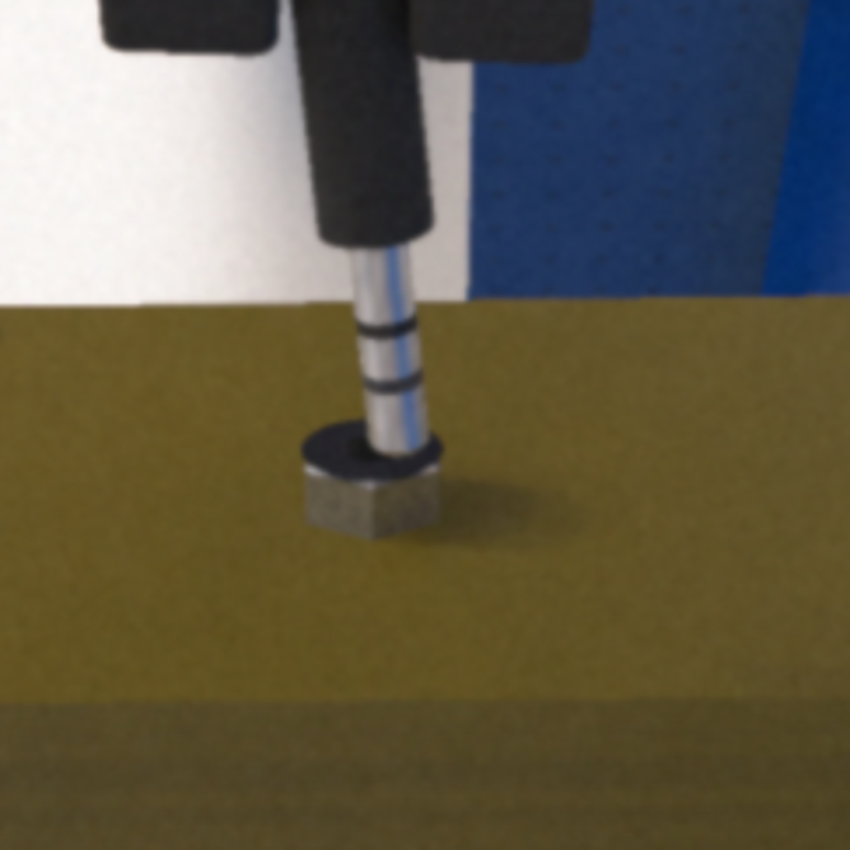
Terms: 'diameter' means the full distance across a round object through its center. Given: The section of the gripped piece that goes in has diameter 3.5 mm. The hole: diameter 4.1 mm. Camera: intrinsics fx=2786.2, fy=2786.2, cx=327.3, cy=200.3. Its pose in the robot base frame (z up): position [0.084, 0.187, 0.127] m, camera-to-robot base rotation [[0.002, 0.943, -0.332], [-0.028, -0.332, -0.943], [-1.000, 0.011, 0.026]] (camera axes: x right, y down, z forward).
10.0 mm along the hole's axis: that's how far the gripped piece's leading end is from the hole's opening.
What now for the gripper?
Swing the gripped piece's rear end 5° to the right, pivoting on its leading end. Shift the gripped piece 2 mm to the left and 21 mm further from the camera. Then guide it straight in.
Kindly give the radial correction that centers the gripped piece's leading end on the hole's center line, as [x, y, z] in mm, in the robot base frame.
[-13.2, -15.9, 1.9]
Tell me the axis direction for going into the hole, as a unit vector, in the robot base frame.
[0.77, -0.64, 0.00]
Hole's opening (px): [372, 449]
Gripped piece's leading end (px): [400, 446]
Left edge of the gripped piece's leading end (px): [380, 448]
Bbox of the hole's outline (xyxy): [341, 435, 402, 462]
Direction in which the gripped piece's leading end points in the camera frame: [0.11, 0.93, 0.36]
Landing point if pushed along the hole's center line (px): [402, 597]
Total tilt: 5°
